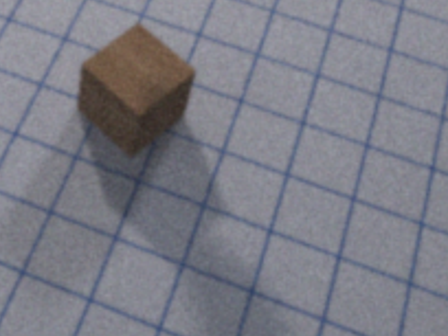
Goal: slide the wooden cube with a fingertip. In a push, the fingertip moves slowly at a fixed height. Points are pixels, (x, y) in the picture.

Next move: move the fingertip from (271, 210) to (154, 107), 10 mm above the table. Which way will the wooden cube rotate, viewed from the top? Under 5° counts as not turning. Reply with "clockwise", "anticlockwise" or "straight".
straight
